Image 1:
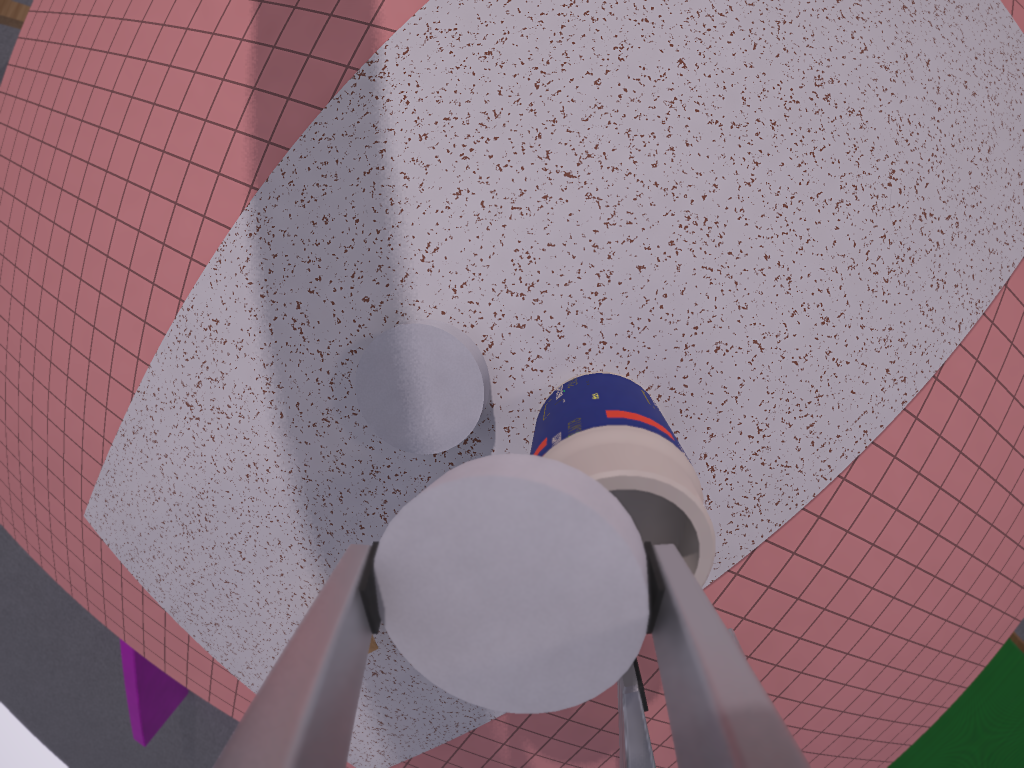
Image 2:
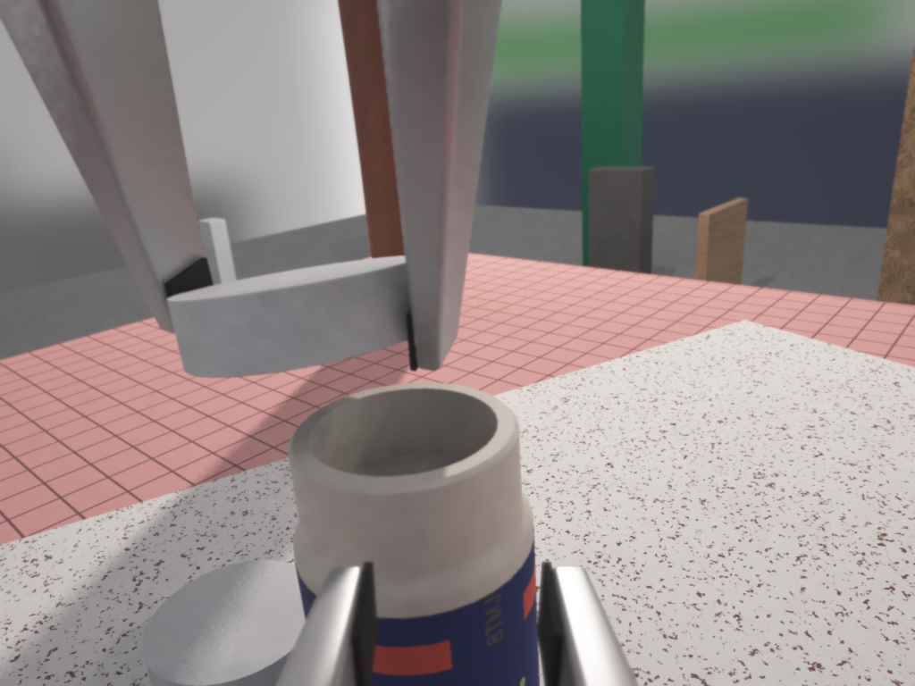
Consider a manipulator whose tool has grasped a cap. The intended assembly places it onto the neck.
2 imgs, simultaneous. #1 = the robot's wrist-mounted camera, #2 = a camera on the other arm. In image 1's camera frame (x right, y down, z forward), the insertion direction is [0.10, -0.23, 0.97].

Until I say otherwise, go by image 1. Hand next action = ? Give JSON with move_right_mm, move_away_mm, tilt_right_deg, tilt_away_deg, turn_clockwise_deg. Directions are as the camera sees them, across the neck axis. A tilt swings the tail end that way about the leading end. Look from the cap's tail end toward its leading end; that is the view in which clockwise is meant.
{"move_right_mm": 24.1, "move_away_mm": 8.3, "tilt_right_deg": 6, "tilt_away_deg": 7, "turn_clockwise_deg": 0}
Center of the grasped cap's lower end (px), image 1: (519, 573)
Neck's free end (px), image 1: (619, 562)
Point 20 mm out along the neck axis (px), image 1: (626, 609)
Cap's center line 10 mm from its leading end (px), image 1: (509, 595)
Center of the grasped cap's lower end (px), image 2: (310, 343)
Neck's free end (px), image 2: (403, 426)
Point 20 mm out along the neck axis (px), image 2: (394, 343)
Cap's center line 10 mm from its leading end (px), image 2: (301, 302)
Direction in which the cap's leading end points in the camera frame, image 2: [0.15, 0.97, 0.20]
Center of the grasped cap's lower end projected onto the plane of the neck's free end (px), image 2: (319, 407)
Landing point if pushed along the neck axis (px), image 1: (525, 536)
